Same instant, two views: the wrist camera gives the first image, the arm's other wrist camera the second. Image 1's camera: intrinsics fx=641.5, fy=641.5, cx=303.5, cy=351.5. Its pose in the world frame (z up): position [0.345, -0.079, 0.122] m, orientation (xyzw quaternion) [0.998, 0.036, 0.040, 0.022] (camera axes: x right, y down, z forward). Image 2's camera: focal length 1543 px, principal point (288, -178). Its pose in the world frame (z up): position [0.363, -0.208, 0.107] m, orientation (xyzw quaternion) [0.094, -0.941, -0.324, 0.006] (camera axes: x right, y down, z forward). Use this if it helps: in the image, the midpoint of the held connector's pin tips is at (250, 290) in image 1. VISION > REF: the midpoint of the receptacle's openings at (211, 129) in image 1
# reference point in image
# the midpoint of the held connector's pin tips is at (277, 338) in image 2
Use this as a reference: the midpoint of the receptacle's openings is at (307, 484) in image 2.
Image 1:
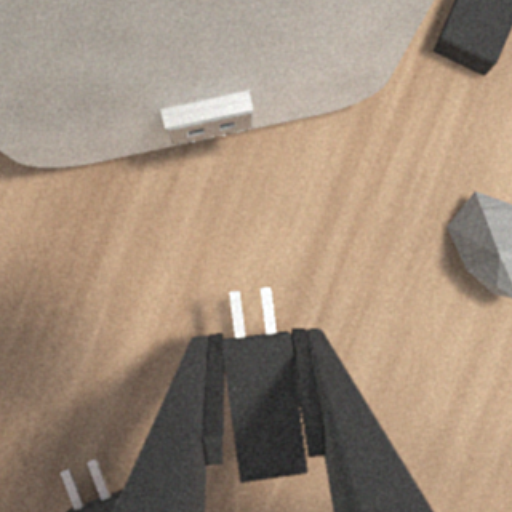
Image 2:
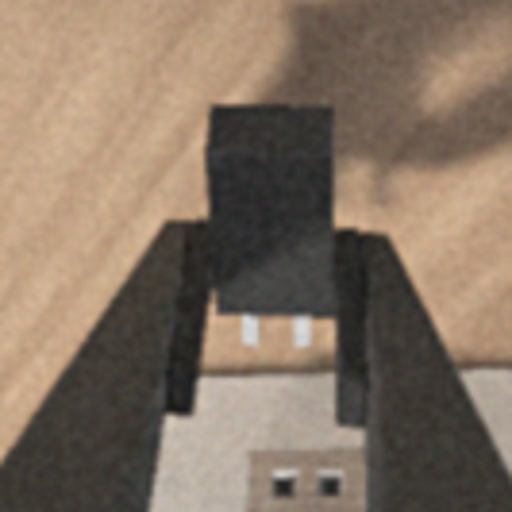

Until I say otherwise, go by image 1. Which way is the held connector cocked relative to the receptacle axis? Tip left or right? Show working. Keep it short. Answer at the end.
Tip at (250, 290)
30 mm back along its center line: (273, 469)
If it were straight, that would be at (292, 466)
The difference has a component of 19.2 px left
At about 6.02 px/mm, that's 19.2 / 6.02 = 3.2 mm
Its rear end leans asin(3.2 / 30) = 6° that way, so its tip points right
Answer: Right

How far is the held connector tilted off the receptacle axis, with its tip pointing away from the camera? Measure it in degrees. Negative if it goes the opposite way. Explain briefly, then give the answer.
If it were straight, the held connector would be seen about 87° from end-on
It's seen about 88° from end-on
Its rear end leans 88 - 87 = 1° away from the camera, so its tip points toward the camera
Answer: -1

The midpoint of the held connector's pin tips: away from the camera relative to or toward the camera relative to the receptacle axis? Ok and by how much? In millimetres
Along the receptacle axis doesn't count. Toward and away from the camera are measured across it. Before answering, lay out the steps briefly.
Image 1: tip at (250, 290), receptacle at (211, 129)
Image 2: tip at (277, 338), receptacle at (307, 484)
Let g be the gap along the axis, d the offset away from image 1's camera, and s the offset to the right in image 1
s ≈ 0.0 mm
In image 1 it looks 25.3 mm out along the axis: 0.96 g + 0.29 d = 25.3
In image 2 it looks 13.7 mm out along the axis: 0.5 g + 0.84 d + 0.2 s = 13.7
Solving: g = 26.1 mm, d = 0.8 mm
Answer: Away, 0.8 mm
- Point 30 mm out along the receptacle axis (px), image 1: (255, 312)
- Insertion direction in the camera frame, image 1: [-0.23, -0.97, -0.06]
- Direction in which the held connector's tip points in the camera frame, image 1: [-0.12, -0.99, -0.07]
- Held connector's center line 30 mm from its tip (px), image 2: (270, 134)
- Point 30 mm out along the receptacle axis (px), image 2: (271, 321)
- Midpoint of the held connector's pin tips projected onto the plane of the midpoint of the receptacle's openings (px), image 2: (307, 478)
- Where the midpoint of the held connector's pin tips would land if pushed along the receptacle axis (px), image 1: (212, 130)
